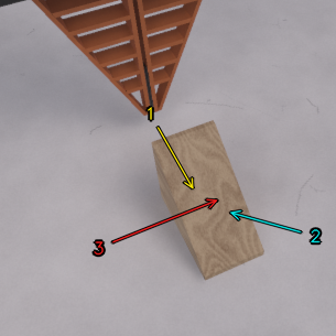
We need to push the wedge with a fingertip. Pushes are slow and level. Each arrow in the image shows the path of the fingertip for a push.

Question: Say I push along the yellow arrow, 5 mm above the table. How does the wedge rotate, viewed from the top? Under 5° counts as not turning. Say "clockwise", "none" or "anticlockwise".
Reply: none
